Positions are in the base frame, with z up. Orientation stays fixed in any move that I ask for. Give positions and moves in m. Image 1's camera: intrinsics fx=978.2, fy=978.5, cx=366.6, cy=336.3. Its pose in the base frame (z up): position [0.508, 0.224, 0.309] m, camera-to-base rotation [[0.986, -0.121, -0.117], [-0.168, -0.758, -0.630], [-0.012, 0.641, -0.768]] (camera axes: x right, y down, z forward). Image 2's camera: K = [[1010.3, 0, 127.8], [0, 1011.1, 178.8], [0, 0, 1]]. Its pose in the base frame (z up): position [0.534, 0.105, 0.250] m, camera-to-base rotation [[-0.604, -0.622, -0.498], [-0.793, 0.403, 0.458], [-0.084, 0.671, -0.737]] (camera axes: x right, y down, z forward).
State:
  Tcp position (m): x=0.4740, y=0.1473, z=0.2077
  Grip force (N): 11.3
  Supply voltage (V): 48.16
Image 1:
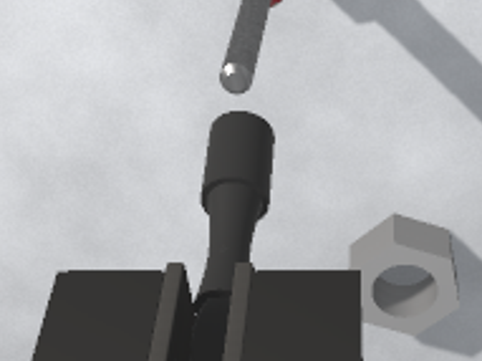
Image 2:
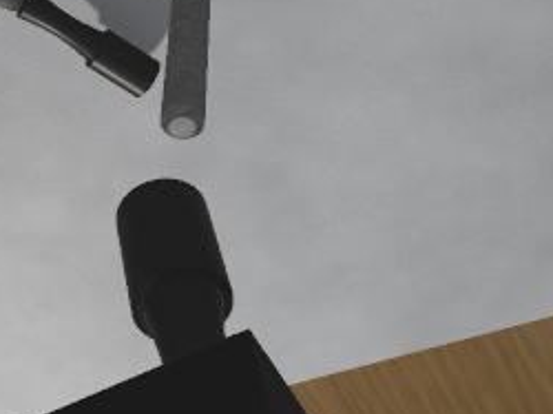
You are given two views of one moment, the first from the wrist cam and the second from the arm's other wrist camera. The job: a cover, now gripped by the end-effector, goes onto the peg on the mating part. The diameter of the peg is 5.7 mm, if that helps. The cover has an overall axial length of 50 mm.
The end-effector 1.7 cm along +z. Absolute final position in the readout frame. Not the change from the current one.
x=0.4740, y=0.1473, z=0.2247
